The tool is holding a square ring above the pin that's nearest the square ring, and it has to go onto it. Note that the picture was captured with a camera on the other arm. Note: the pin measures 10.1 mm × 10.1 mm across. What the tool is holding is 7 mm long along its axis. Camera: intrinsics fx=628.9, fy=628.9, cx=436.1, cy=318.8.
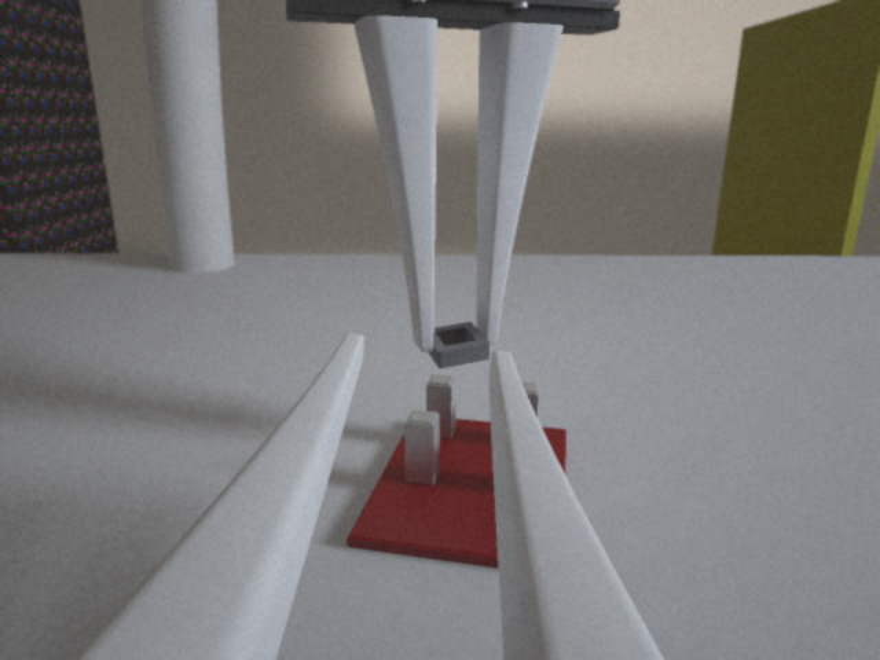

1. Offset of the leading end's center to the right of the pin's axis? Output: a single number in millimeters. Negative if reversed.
+6
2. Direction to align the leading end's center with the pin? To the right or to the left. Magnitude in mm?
6 mm left
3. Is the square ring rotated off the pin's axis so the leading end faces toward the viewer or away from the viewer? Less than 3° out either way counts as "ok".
away
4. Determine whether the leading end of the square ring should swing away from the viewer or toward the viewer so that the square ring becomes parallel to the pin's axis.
toward
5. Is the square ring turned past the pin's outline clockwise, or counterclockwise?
counterclockwise
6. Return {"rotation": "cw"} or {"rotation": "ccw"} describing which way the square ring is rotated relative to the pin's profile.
{"rotation": "ccw"}
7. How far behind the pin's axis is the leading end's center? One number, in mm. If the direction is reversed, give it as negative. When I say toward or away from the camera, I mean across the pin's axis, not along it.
-3
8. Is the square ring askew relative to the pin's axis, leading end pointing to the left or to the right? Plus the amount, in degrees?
2° right
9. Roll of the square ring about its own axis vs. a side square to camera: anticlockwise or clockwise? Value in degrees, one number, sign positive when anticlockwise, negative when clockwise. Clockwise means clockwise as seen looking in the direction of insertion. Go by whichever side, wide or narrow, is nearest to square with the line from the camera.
+19
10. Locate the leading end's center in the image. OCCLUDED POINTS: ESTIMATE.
(455, 352)
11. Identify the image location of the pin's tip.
(441, 378)
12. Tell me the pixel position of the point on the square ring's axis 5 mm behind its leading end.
(455, 340)
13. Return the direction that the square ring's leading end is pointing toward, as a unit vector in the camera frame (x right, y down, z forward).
[0.04, 0.90, 0.42]
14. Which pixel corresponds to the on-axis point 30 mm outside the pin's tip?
(441, 305)
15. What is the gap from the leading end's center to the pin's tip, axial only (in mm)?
12
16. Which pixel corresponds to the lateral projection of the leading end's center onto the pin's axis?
(441, 349)
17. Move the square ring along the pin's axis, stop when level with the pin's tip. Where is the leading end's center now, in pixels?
(455, 382)
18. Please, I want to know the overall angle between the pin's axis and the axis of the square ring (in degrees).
8
